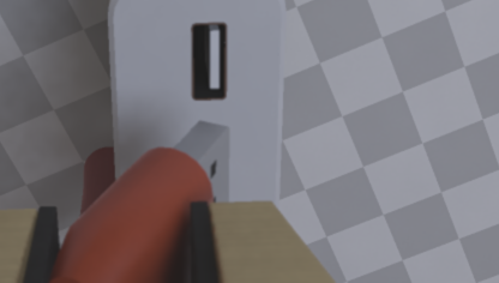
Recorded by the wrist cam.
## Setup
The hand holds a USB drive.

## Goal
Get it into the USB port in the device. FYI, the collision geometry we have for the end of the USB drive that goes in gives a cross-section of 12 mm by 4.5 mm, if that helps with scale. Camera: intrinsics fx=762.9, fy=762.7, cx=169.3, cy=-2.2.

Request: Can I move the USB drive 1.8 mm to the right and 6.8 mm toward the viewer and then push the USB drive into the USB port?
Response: No. Tilt the USB drive's rear end 28 degrees to the right and 6 degrees away from the viewer, pivoting on its leading end. Then make that move, and push it straight in.
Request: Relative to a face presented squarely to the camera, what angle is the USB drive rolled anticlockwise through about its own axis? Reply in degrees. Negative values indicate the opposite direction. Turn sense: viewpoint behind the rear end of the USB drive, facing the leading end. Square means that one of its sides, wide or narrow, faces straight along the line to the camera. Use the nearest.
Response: 33
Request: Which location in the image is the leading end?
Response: (214, 162)
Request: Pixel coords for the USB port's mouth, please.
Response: (209, 62)
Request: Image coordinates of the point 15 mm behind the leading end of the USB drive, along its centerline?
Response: (164, 223)
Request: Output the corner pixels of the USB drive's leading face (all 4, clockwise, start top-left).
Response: (199, 119), (230, 125), (229, 204), (199, 196)
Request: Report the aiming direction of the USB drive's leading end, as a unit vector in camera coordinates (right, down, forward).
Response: [0.44, -0.29, 0.85]
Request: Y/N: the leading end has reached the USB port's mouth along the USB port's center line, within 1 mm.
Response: no
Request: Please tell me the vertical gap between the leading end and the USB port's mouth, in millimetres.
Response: 17.2 mm
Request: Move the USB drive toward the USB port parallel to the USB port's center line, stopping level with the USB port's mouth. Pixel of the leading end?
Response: (204, 103)
